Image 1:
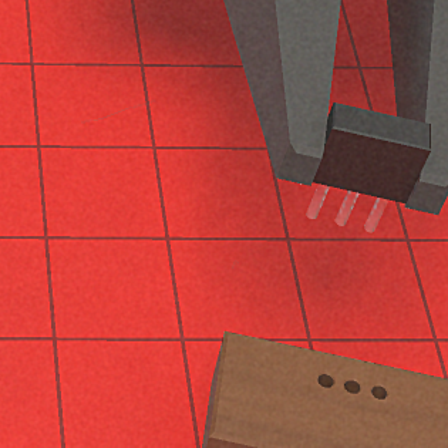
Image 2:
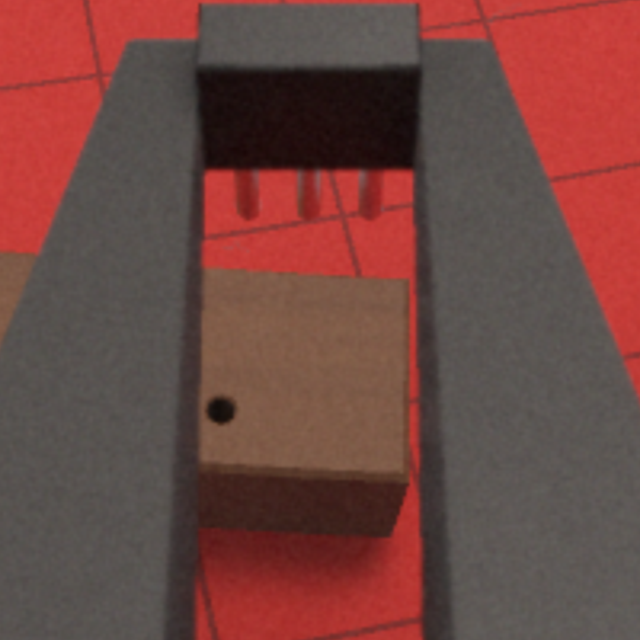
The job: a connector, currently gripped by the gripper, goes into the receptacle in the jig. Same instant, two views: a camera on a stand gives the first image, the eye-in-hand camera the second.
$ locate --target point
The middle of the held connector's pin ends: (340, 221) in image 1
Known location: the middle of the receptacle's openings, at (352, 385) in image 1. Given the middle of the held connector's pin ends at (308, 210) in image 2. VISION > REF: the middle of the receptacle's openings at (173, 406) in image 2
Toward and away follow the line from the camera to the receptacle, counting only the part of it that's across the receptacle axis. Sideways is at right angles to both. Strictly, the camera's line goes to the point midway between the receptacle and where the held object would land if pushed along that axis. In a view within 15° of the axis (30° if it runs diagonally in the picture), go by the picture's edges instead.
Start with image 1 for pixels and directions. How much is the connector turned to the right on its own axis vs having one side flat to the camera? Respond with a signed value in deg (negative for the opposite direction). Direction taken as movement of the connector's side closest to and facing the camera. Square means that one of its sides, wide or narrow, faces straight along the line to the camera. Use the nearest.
15
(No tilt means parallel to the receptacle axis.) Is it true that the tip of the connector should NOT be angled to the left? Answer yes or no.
yes
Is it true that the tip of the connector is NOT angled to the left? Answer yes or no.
no
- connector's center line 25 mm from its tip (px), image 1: (382, 125)
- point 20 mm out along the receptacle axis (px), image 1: (375, 323)
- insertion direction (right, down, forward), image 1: [-0.04, 0.72, 0.69]
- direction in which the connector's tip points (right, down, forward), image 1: [-0.11, 0.71, 0.69]
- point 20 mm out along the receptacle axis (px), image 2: (174, 322)
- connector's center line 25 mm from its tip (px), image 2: (308, 34)
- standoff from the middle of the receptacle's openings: 44.4 mm
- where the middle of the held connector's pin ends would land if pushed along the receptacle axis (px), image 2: (278, 421)
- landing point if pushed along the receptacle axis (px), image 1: (294, 368)
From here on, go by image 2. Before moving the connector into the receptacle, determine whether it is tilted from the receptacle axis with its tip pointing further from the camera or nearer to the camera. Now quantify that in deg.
0 degrees
